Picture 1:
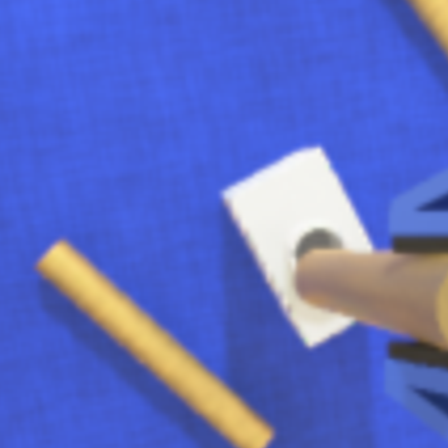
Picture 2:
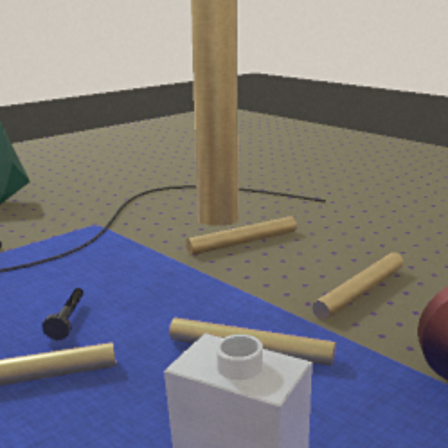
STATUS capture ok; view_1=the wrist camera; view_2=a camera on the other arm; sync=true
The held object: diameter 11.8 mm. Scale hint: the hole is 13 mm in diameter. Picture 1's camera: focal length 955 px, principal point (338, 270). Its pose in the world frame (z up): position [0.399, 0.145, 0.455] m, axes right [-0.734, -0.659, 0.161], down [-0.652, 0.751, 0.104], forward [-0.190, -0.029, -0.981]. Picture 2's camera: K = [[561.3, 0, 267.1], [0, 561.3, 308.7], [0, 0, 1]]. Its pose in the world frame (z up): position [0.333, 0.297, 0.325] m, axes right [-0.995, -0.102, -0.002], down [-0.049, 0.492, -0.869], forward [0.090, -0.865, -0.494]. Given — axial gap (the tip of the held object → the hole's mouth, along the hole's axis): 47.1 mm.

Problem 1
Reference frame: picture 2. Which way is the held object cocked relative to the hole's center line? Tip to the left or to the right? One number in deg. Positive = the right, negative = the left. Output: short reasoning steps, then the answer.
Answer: Tip at (217, 220)
50 mm back along its center line: (214, 30)
If it were straight, that would be at (208, 30)
The difference has a component of 5.8 px to the right
At about 3.96 px/mm, that's 5.8 / 3.96 = 1.5 mm
Its back end leans asin(1.5 / 50) = 2° that way, so its tip points to the left
Answer: -2
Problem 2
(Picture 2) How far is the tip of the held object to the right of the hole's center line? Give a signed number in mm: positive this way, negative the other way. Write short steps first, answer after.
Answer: Tip at (217, 220), hole at (239, 346)
Gap along the axis ≈ 47.1 mm
Pushed straight in, it lands at (224, 353)
Its miss has a component of 15.2 px to the left
Scale that way ≈ 2.96 px/mm
Offset = 15.2 / 2.96 = 5.1 mm
Answer: -5.1
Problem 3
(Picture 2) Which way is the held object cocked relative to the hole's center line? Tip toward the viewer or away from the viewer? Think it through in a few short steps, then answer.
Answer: If it were straight, the held object would be seen about 69° from end-on
It's seen about 75° from end-on
Its back end leans 75 - 69 = 6° away from the viewer, so its tip points toward the viewer
Answer: Toward
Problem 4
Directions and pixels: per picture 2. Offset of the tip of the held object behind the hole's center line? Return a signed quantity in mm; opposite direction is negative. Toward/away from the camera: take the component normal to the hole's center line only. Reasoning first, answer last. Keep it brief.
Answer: Tip at (217, 220), hole at (239, 346)
Gap along the axis ≈ 47.1 mm
Pushed straight in, it lands at (224, 353)
Its miss has a component of 6.7 px toward the viewer
Scale that way ≈ 1.64 px/mm
Offset = 6.7 / 1.64 = 4.1 mm
Answer: -4.1
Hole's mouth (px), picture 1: (320, 253)
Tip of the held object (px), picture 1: (321, 278)
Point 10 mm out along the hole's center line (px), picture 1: (326, 257)
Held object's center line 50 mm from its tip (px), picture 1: (395, 291)
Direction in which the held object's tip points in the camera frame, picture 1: [-0.24, -0.03, 0.97]
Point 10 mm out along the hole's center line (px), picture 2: (238, 321)
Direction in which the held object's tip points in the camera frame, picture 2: [-0.02, 0.92, 0.40]
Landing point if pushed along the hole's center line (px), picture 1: (294, 257)
